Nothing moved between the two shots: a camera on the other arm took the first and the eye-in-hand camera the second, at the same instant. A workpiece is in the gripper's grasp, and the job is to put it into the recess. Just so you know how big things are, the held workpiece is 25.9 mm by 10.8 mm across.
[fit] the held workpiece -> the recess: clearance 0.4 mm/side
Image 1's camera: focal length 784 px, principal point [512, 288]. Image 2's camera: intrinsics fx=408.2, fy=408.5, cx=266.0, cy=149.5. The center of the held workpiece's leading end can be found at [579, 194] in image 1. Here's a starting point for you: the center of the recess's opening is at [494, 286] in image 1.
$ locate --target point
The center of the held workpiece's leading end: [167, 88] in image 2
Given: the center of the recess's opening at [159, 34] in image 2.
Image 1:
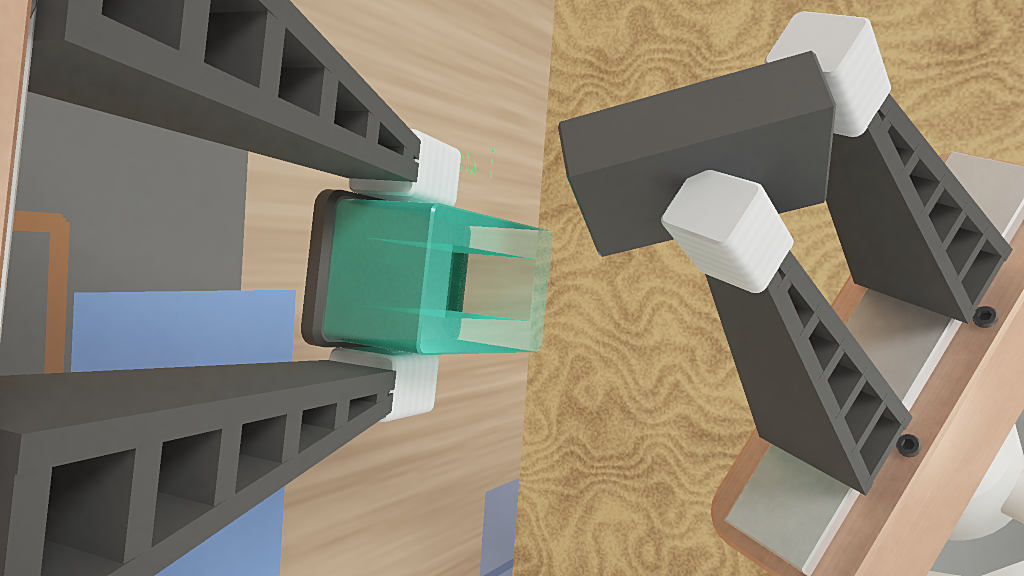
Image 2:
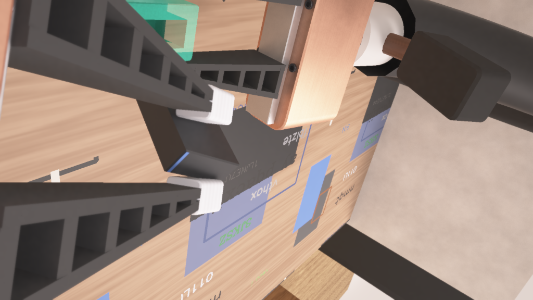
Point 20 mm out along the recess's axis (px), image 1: [599, 297]
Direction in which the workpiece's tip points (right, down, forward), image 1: [-0.95, 0.23, 0.20]
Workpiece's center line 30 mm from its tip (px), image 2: [194, 147]
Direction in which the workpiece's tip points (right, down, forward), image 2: [-0.43, -0.75, 0.50]
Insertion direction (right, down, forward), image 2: [-0.77, -0.43, 0.46]
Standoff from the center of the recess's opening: 12.4 mm
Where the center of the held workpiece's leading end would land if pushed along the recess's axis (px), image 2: [147, 77]
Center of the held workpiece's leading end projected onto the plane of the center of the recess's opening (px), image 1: [516, 192]
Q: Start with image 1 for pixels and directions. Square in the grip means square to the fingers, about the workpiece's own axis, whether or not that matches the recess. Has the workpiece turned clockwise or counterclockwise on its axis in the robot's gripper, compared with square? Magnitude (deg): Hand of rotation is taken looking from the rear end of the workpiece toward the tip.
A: Clockwise, 9°
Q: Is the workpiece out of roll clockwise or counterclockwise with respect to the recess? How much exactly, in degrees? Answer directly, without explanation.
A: Clockwise, 22°
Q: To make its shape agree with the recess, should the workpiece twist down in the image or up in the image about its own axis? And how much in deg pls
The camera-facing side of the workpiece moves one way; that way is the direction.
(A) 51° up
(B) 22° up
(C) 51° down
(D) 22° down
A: D
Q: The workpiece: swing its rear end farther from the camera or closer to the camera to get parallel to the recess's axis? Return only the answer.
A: Closer
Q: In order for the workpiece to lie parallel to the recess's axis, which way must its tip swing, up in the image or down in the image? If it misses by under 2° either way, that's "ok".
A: Up
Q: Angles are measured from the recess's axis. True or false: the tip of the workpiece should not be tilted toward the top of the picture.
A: False
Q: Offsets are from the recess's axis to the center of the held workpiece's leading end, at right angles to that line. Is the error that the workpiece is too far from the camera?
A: Yes
